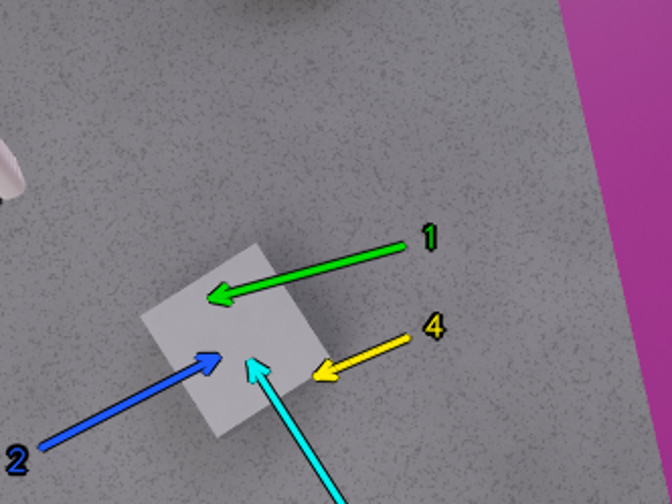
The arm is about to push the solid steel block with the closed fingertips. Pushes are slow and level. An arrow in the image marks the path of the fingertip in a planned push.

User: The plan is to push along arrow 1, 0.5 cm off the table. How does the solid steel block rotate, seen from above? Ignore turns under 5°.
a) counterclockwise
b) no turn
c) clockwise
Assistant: a
